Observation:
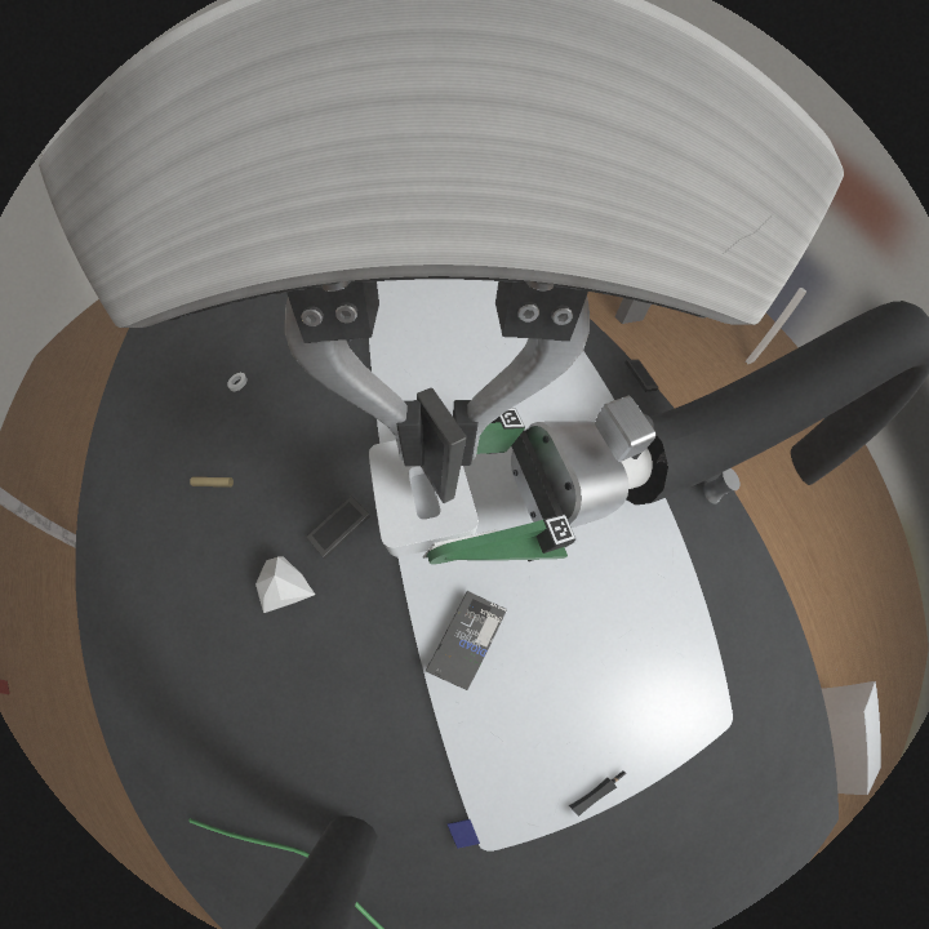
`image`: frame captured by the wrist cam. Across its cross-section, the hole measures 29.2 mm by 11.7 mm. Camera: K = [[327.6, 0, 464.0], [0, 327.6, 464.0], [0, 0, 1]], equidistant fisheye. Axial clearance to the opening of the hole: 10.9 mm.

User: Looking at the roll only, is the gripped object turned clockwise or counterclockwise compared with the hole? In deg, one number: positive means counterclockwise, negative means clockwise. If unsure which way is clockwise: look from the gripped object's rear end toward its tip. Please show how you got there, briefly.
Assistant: Across its tip, its midline runs from (430, 483) to (442, 477)
Matched to the hole, that would run from (429, 481) to (443, 479)
So it's rolled about 17° counterclockwise
Answer: 17
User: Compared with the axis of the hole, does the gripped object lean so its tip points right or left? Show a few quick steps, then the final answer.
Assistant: Tip at (436, 480)
50 mm back along its center line: (440, 419)
If it were straight, that would be at (434, 415)
The difference has a component of 5.0 px right
At about 2.96 px/mm, that's 5.0 / 2.96 = 1.7 mm
Its rear end leans asin(1.7 / 50) = 2° that way, so its tip points left
Answer: Left
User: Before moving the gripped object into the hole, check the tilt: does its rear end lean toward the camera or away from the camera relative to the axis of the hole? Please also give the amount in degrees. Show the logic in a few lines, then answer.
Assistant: Tip at (436, 480)
50 mm back along its center line: (440, 419)
If it were straight, that would be at (434, 415)
The difference has a component of 4.0 px toward the camera
At about 2.35 px/mm, that's 4.0 / 2.35 = 1.7 mm
Its rear end leans asin(1.7 / 50) = 2° that way, so its tip points away from the camera
Answer: 2° toward
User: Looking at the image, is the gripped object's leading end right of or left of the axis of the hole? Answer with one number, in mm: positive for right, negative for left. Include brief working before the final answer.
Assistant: Tip at (436, 480), hole at (424, 491)
Gap along the axis ≈ 10.9 mm
Pushed straight in, it lands at (436, 489)
Its miss has a component of 12.9 px right
Scale that way ≈ 2.0 px/mm
Offset = 12.9 / 2.0 = 6.4 mm
Answer: 6.4
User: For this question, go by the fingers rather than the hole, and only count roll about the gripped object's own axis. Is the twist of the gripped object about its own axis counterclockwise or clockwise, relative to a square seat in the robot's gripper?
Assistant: Counterclockwise
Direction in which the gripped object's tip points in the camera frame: [-0.10, 0.46, 0.88]
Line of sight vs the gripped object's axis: 24°
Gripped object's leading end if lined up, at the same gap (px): (422, 481)
